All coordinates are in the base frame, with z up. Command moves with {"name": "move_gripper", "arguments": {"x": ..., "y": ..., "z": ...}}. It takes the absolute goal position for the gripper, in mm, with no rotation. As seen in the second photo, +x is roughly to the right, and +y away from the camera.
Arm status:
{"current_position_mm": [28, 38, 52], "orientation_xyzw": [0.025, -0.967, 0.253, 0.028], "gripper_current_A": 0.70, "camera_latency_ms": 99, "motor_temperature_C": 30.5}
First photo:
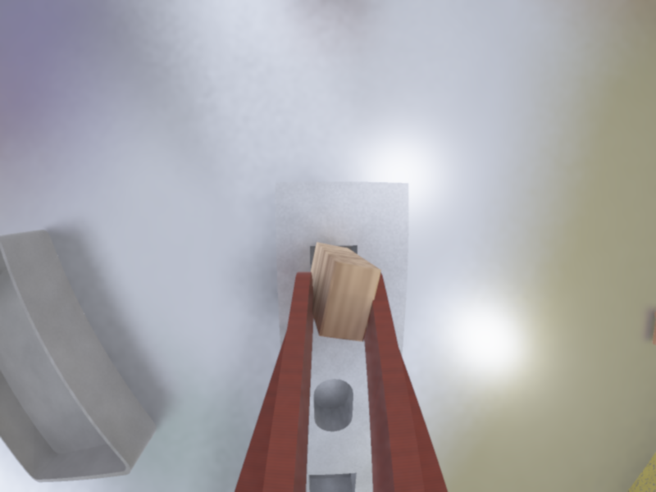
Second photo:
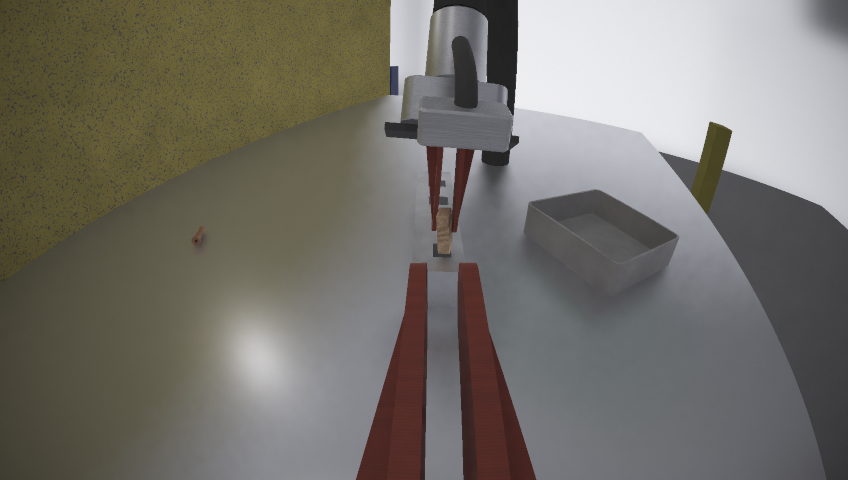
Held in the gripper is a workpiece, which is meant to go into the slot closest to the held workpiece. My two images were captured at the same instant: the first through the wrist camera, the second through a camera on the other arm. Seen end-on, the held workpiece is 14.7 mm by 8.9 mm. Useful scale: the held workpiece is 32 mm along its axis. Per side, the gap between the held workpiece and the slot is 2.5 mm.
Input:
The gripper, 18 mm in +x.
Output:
{"name": "move_gripper", "arguments": {"x": 46, "y": 38, "z": 52}}
